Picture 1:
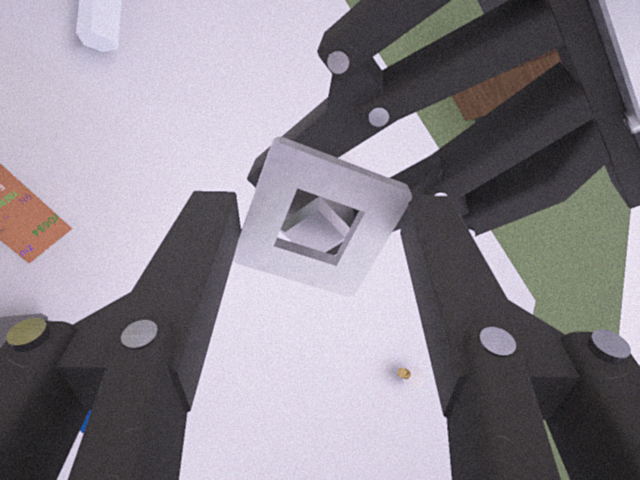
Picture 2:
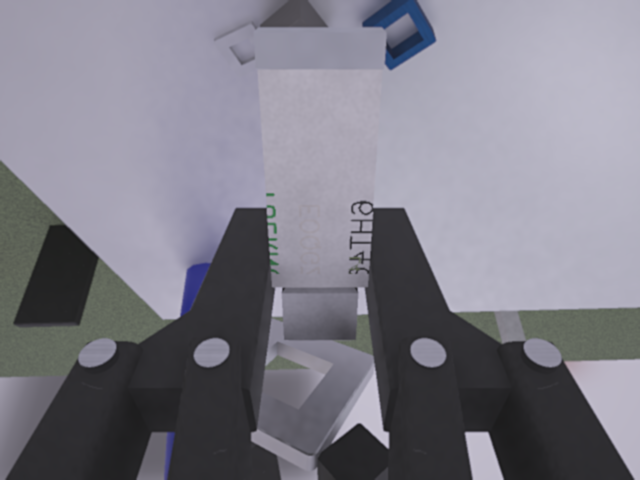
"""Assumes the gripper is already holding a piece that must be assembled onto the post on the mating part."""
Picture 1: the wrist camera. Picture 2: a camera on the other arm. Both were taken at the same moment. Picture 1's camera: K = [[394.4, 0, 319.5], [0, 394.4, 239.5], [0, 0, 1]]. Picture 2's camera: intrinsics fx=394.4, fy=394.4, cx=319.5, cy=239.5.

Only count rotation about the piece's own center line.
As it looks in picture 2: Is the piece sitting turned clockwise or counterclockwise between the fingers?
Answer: counterclockwise

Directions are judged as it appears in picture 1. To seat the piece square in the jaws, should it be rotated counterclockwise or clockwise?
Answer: counterclockwise
